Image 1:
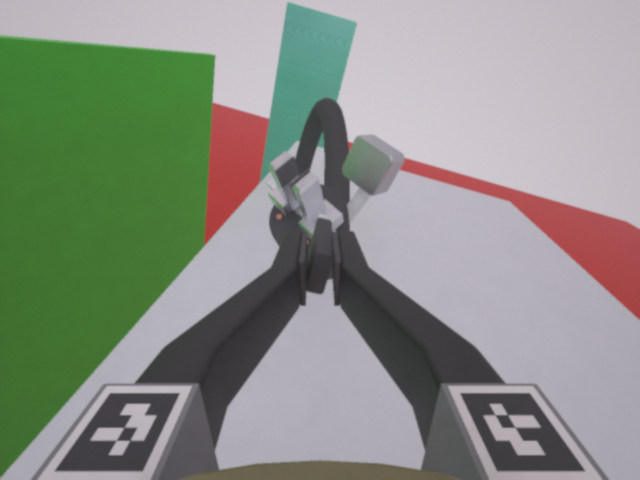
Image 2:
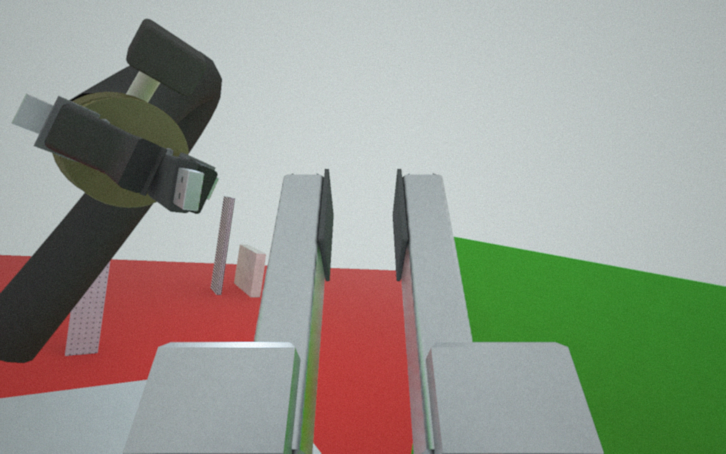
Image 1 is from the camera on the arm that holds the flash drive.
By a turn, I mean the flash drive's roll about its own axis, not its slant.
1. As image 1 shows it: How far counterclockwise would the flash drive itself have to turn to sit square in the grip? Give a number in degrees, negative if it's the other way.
+14
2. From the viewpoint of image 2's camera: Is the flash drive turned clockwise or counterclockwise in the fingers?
Counterclockwise
